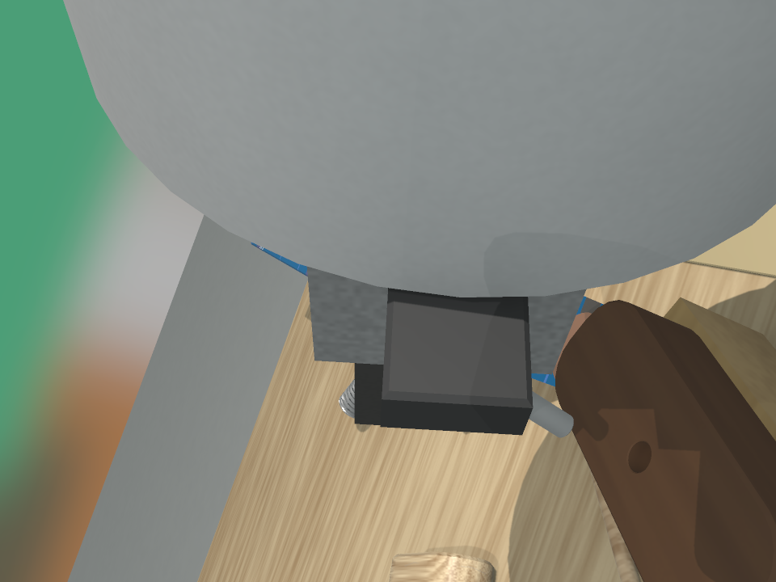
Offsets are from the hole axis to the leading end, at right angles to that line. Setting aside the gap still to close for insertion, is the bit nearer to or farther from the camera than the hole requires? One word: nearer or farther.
nearer

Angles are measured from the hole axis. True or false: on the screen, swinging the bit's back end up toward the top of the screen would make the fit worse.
True

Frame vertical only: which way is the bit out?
Toward the top
